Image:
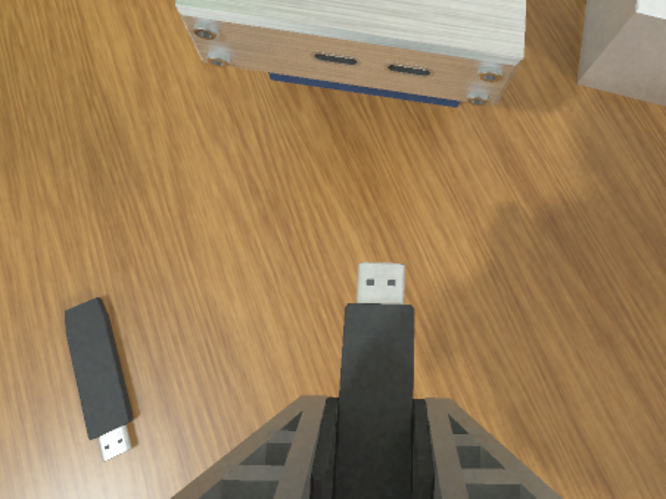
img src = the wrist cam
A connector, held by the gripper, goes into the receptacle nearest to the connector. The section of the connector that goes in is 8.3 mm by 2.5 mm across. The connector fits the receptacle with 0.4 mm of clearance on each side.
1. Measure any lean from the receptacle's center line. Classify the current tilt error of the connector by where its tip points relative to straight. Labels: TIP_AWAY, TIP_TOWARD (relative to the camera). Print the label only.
TIP_AWAY
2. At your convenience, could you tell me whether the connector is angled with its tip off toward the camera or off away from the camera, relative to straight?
Away
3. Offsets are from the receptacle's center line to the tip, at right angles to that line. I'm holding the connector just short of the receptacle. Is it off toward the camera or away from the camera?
It's off toward the camera.
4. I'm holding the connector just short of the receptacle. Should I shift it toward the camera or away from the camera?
I should shift it away from the camera.
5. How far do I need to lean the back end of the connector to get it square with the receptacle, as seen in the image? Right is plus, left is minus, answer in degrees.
-6°
